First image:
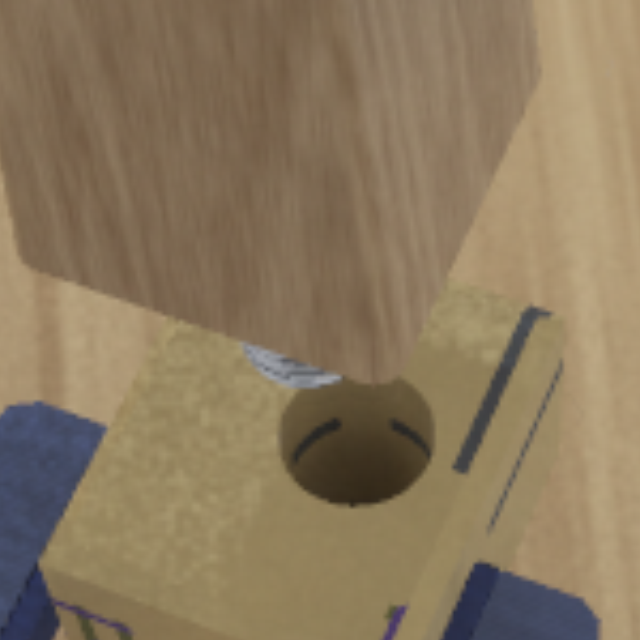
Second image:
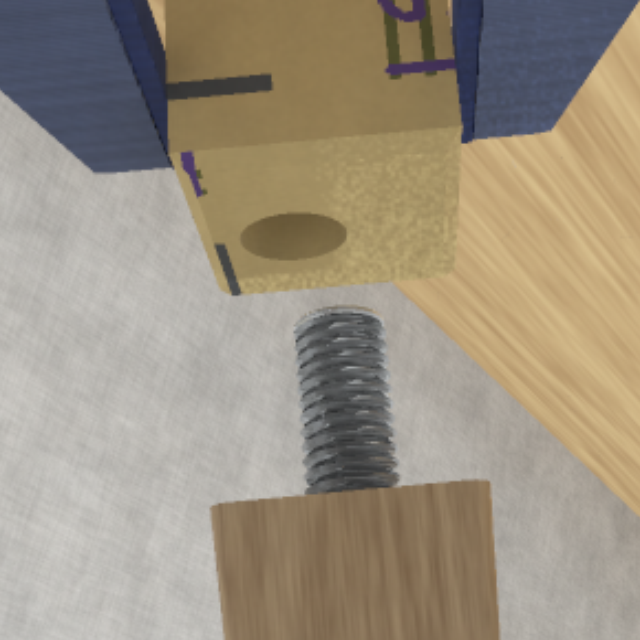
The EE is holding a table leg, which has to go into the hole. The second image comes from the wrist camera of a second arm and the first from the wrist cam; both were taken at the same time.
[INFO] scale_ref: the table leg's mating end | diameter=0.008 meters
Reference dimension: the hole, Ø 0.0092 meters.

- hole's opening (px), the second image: [293, 237]
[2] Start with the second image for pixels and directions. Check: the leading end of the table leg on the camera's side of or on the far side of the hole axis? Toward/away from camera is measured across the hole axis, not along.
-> far side
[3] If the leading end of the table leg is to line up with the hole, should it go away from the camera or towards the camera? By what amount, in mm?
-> 1.5 mm towards
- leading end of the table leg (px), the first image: [308, 330]
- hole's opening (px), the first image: [356, 435]
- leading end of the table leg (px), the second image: [339, 322]
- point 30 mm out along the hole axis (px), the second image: [315, 584]
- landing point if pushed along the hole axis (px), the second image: [333, 242]
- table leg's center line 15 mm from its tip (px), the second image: [353, 493]
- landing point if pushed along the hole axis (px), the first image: [316, 393]
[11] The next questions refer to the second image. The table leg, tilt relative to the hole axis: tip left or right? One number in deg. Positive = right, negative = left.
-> -1
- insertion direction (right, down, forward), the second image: [-0.07, -0.94, 0.34]
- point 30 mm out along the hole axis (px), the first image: [326, 147]
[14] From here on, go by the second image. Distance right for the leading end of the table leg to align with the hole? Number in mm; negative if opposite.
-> -3.4
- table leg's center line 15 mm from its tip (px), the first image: [285, 185]
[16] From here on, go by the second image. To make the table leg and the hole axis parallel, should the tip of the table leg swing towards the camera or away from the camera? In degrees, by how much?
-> 0°
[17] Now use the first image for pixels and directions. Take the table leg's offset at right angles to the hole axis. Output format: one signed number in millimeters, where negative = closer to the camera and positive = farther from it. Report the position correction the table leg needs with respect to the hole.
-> -3.1
